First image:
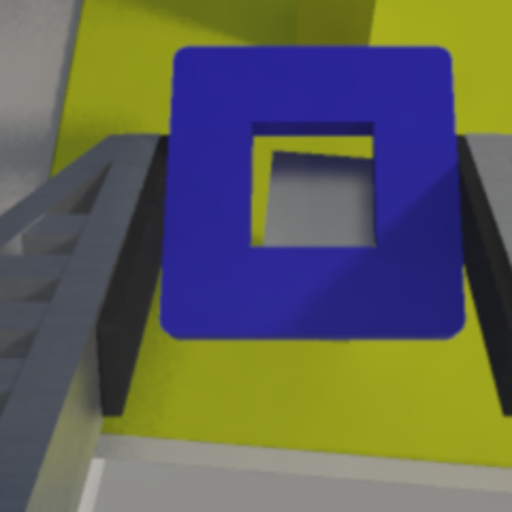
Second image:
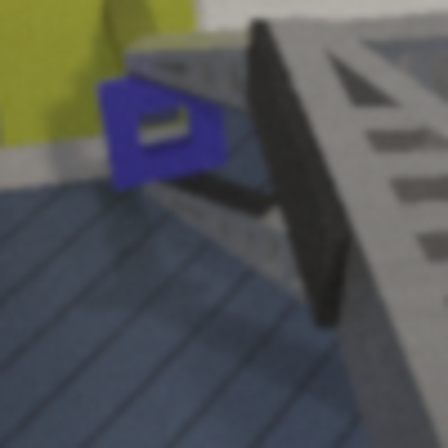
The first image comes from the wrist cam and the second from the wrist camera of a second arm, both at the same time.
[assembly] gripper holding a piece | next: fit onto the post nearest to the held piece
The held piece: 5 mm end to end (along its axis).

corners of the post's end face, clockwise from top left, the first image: [272, 149], [378, 158], [372, 265], [262, 255]
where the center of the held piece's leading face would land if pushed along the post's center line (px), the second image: [157, 110]
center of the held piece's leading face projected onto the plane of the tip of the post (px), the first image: [312, 205]

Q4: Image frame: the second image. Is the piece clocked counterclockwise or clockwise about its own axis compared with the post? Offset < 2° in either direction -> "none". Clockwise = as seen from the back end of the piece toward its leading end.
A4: counterclockwise

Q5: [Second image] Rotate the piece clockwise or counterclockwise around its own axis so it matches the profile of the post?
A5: clockwise
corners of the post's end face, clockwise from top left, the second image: [133, 89], [179, 83], [181, 122], [135, 129]
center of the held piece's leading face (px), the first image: [312, 195]
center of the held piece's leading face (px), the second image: [160, 118]
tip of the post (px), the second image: [157, 106]
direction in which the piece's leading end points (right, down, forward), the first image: [0.00, 0.39, 0.92]

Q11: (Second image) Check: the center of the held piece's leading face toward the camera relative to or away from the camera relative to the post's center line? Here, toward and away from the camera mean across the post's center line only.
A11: away

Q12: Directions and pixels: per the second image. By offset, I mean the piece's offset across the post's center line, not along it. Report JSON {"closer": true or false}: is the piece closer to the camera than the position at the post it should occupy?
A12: {"closer": false}

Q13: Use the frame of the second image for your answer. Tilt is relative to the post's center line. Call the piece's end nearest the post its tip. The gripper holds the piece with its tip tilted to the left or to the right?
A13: The tip is tilted to the left.

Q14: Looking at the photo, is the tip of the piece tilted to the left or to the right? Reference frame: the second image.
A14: To the left.
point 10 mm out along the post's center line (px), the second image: [166, 132]
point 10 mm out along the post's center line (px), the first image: [324, 174]
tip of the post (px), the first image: [321, 206]
